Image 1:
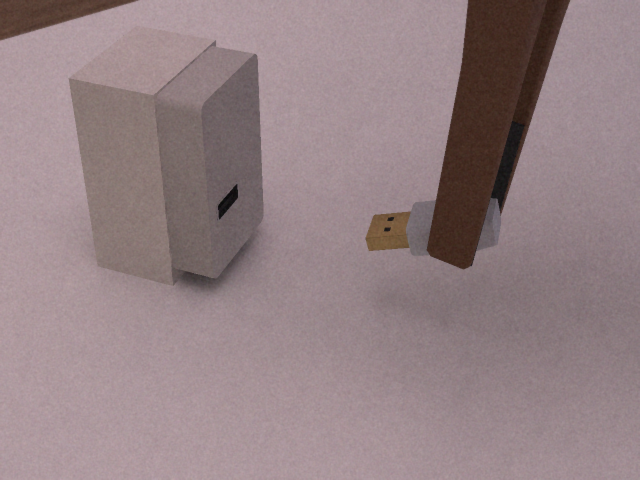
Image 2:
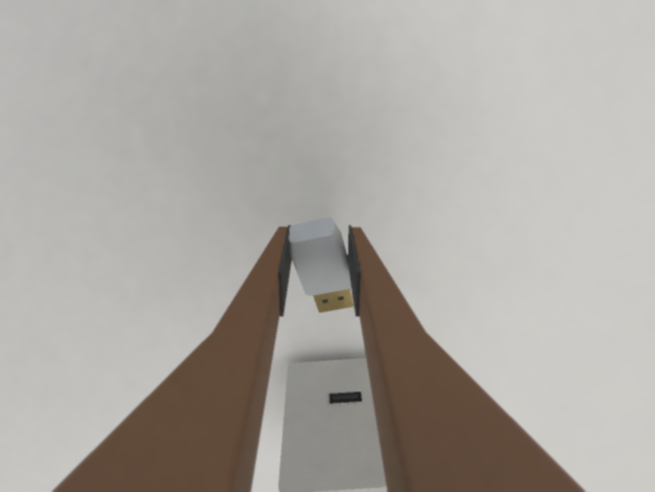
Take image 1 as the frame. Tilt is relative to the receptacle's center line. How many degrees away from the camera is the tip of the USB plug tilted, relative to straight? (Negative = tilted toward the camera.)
1.9°
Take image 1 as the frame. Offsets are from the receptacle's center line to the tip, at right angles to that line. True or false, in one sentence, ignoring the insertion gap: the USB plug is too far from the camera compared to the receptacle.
True, it is too far from the camera.
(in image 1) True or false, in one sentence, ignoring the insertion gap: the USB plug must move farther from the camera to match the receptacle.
False, it must not move farther from the camera.
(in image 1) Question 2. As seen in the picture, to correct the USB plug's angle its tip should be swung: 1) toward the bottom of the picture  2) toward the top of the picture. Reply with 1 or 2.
2
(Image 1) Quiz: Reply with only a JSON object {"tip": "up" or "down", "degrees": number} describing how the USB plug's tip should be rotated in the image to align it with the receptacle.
{"tip": "up", "degrees": 17.3}
